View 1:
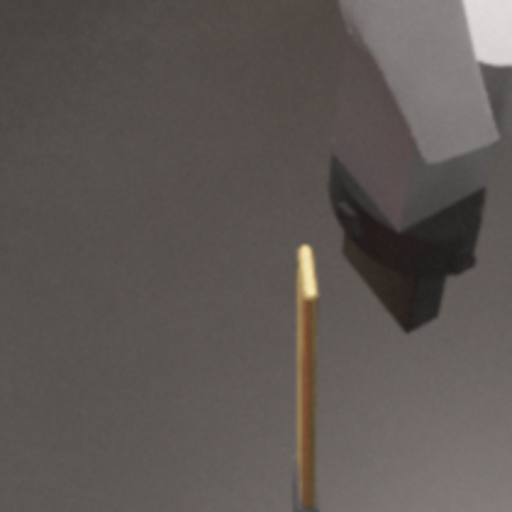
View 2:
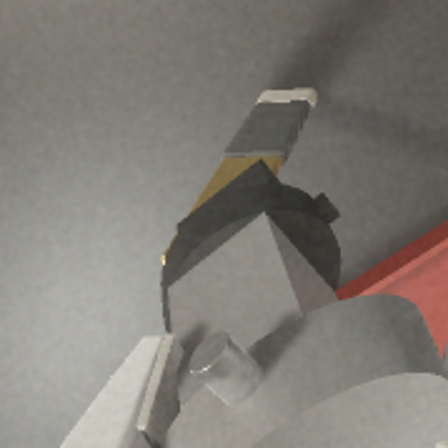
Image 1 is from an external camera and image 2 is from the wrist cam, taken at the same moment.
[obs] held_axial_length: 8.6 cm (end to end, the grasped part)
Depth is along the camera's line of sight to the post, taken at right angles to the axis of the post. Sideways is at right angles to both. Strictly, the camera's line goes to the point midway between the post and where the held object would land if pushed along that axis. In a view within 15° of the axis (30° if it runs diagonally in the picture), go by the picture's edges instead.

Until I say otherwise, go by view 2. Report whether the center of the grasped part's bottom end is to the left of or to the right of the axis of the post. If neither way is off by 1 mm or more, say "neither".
neither
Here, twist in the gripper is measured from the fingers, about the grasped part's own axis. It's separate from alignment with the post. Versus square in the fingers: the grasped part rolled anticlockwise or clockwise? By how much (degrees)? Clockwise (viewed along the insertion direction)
anticlockwise, 31°
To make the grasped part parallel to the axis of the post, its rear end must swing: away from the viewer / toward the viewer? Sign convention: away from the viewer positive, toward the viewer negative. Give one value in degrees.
13
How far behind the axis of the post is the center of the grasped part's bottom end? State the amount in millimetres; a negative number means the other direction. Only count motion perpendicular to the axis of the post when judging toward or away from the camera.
-18
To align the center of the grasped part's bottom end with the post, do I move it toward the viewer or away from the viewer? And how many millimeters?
away, 18 mm
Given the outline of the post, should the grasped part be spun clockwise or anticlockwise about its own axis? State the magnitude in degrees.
clockwise, 30°
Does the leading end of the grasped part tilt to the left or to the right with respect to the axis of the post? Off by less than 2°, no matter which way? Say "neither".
left
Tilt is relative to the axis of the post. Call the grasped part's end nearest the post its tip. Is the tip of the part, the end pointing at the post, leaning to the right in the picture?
No
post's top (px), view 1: [307, 270]
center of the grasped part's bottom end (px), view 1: [389, 284]
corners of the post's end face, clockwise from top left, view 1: [301, 247], [308, 246], [314, 294], [307, 294]
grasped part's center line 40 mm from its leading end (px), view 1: [410, 157]
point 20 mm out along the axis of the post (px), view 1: [308, 185]
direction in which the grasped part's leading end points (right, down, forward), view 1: [-0.07, 0.60, 0.80]
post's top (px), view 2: [196, 262]
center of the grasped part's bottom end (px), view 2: [229, 205]
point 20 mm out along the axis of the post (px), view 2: [170, 312]
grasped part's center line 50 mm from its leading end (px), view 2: [263, 331]
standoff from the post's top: 4 mm
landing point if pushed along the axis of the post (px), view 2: [233, 197]
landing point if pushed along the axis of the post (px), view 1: [388, 300]
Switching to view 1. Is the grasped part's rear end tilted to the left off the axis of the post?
no
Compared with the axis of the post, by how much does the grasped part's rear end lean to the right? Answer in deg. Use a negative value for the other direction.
4
